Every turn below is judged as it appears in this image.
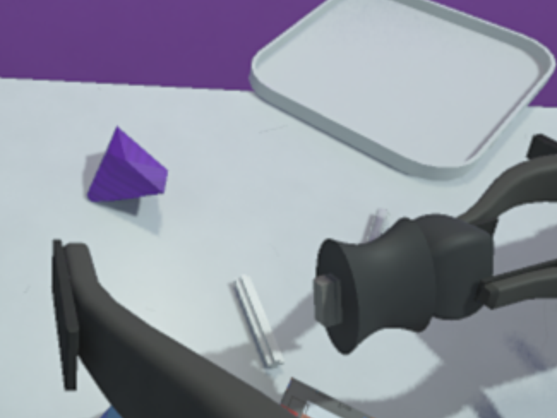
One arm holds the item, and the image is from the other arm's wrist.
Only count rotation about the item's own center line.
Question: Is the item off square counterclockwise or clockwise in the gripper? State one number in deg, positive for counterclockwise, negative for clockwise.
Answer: 12
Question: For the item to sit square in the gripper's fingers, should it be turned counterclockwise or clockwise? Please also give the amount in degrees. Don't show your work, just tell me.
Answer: Clockwise, 12°
